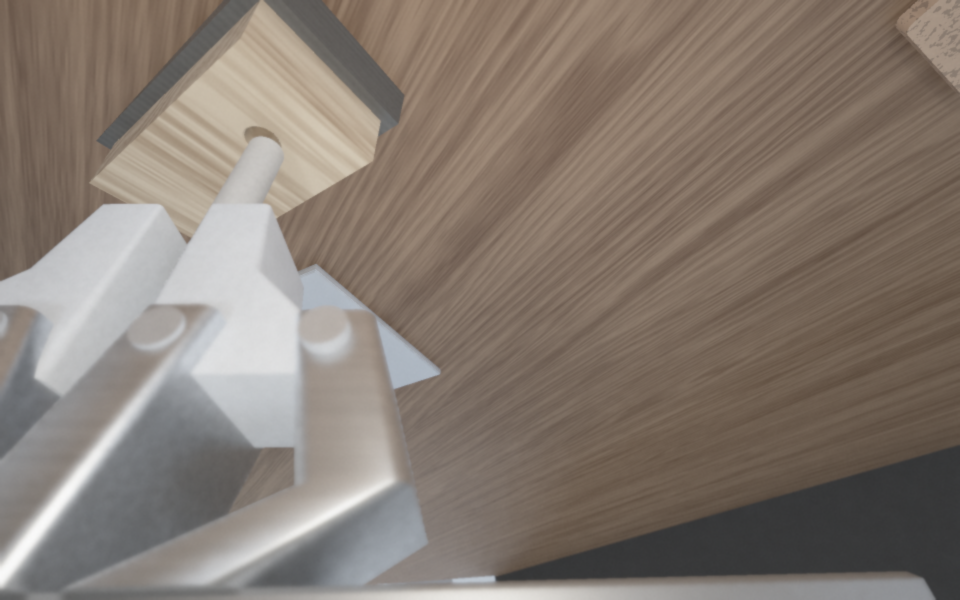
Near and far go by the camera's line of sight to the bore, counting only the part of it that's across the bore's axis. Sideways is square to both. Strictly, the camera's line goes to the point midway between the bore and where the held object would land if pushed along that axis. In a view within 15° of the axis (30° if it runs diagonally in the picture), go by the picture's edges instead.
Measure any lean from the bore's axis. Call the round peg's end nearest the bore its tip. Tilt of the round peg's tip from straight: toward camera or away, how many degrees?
Away, 9°
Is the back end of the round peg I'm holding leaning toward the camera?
Yes.
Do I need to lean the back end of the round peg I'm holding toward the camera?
No.
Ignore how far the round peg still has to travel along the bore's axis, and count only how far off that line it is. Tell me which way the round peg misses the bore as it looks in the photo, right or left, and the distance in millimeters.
Right, 1.3 millimeters
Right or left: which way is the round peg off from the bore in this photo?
It's off to the right.
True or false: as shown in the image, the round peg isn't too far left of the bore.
True
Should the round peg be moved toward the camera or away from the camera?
away from the camera
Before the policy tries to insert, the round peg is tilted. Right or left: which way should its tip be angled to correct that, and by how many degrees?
Left, 4 degrees
